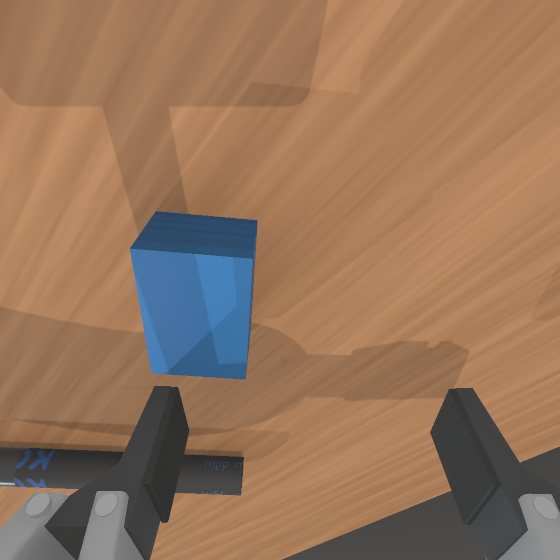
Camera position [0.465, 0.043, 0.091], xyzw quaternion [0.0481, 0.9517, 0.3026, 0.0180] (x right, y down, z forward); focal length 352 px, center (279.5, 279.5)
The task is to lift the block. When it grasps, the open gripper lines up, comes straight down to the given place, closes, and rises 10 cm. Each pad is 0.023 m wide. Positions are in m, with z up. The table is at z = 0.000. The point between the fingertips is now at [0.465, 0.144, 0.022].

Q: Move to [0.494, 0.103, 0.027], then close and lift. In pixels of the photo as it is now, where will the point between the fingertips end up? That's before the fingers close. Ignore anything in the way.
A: [191, 337]

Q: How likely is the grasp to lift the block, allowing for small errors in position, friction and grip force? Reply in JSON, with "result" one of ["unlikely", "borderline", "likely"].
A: {"result": "unlikely"}
